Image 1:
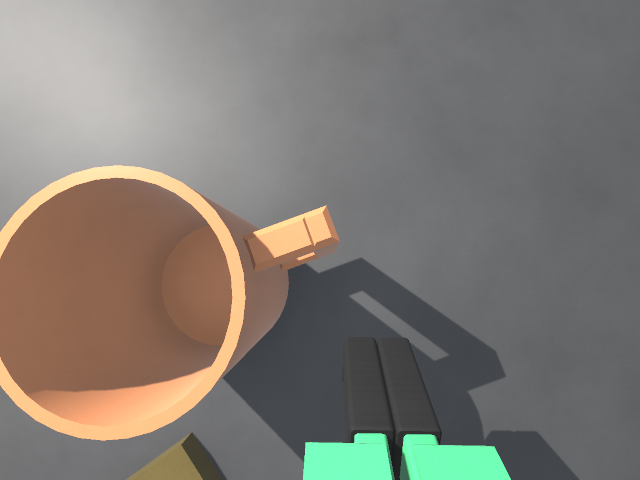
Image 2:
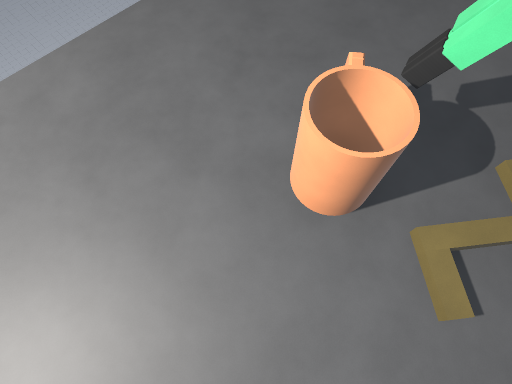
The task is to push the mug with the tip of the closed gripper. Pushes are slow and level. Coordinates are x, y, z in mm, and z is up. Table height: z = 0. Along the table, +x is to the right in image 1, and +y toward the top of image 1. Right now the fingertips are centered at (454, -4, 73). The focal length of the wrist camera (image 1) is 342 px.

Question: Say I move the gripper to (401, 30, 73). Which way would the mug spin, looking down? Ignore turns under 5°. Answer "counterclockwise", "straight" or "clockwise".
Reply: counterclockwise

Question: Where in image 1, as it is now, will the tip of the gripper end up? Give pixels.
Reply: (218, 254)

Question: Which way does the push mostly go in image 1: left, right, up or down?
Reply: left

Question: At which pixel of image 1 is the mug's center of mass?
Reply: (206, 282)

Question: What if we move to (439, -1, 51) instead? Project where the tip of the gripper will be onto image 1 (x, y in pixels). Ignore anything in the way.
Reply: (329, 335)

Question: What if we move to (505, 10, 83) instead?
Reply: (544, 320)

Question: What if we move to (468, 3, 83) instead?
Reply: (421, 343)
